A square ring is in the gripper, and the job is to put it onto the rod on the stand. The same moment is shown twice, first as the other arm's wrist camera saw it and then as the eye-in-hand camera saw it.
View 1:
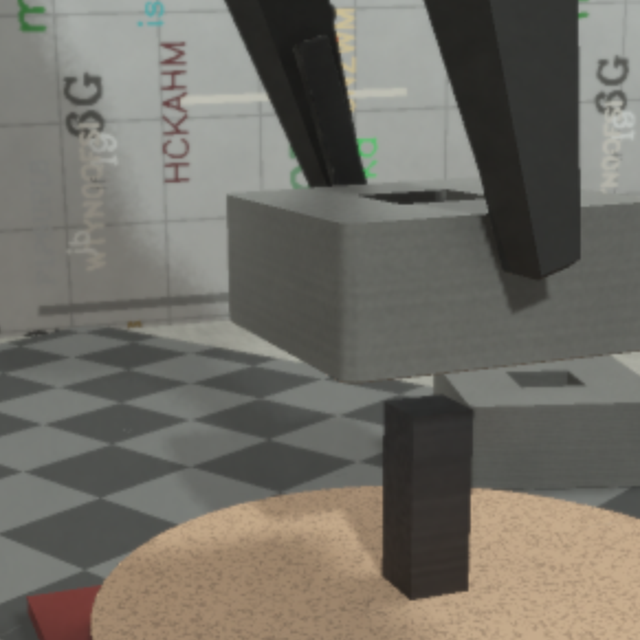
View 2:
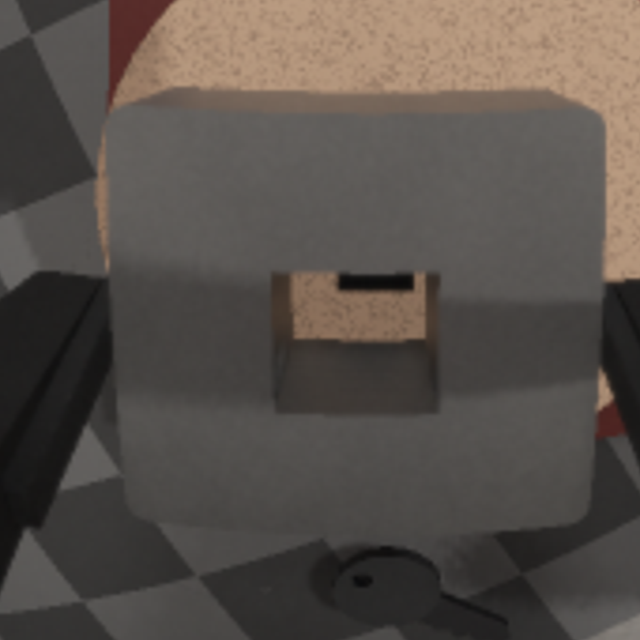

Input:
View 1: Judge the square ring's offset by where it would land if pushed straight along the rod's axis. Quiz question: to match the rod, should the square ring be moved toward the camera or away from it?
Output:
Toward it
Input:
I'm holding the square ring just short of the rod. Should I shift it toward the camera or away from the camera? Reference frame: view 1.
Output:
I should shift it toward the camera.
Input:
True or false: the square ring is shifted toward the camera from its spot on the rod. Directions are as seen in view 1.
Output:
False
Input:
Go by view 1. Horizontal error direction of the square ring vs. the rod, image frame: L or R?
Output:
L
